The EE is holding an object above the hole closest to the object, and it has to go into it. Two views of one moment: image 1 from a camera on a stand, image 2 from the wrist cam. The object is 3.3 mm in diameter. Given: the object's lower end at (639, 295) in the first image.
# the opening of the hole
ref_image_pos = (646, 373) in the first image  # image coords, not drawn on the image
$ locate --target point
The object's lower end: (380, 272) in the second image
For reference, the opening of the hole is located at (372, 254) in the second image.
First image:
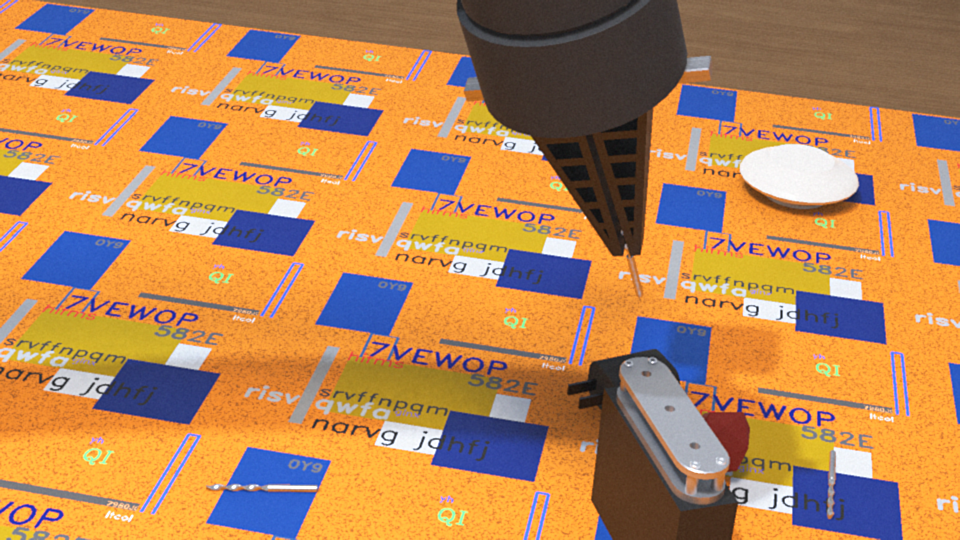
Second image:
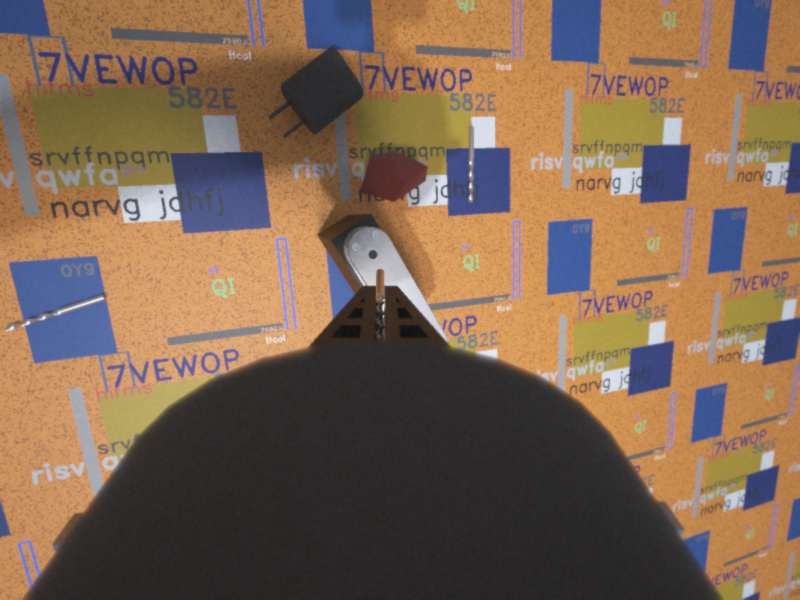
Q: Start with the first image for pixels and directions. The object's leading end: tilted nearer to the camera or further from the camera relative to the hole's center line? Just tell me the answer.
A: further

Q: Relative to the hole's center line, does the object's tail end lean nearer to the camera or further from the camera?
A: nearer

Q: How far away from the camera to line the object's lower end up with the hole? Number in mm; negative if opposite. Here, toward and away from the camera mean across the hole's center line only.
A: 2.8

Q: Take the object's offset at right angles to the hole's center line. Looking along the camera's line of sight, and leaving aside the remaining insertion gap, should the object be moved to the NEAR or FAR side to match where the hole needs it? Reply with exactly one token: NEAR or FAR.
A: FAR

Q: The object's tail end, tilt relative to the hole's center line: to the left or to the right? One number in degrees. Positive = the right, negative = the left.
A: -16

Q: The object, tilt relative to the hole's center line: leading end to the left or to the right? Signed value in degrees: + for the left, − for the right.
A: -16

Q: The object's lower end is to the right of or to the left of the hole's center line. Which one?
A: left

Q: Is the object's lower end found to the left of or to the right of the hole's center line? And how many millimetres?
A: left, 7.3 mm
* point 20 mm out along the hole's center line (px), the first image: (651, 336)
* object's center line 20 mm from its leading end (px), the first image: (631, 261)
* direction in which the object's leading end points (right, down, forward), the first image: [0.25, 0.72, 0.64]
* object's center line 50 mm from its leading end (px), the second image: (380, 336)
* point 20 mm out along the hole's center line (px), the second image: (383, 258)
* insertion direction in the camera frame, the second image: [-0.30, -0.19, 0.94]
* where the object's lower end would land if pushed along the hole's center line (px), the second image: (359, 261)
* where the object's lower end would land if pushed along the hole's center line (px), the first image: (629, 374)

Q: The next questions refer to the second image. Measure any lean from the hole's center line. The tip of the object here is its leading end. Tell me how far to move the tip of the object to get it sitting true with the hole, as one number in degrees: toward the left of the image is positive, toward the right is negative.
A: 14°
